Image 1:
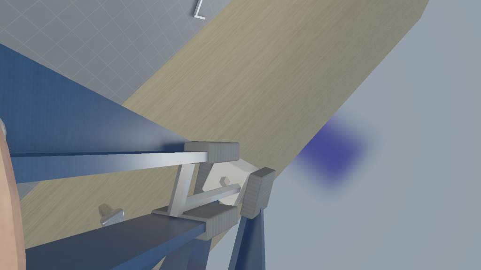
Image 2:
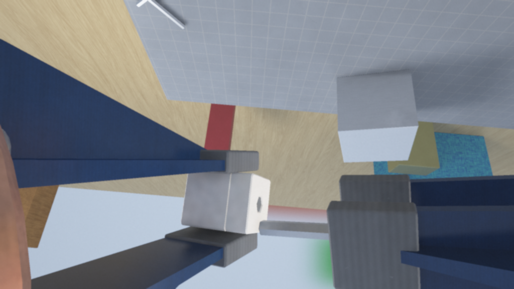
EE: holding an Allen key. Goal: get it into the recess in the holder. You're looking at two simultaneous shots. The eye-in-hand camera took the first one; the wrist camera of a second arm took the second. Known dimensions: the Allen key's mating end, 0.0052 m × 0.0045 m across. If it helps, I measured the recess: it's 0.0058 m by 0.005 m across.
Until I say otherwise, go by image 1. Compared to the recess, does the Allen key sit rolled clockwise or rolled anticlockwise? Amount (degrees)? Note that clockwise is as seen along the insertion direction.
anticlockwise, 10°
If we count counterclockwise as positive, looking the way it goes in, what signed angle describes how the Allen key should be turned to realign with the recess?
-10°
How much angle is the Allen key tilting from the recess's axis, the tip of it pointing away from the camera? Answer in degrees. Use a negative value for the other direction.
-5
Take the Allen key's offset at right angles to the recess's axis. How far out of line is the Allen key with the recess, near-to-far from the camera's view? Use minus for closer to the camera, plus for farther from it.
-6 mm
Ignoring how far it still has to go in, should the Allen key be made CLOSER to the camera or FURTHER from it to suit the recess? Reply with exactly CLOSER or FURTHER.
FURTHER
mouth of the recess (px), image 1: [224, 181]
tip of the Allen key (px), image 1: [236, 187]
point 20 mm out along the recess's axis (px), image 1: [205, 186]
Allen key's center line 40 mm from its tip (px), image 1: [188, 203]
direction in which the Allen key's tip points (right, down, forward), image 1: [0.43, 0.03, 0.90]
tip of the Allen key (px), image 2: [261, 227]
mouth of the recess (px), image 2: [259, 204]
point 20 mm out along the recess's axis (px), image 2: [318, 210]
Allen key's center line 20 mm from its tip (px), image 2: [320, 231]
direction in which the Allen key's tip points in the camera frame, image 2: [-0.92, 0.05, 0.39]
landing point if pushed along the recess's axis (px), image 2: [258, 227]
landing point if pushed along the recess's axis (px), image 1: [237, 187]
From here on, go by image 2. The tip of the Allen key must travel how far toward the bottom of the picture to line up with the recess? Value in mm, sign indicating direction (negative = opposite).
-8
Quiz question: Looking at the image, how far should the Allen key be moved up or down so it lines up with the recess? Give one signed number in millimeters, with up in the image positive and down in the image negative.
+8 mm
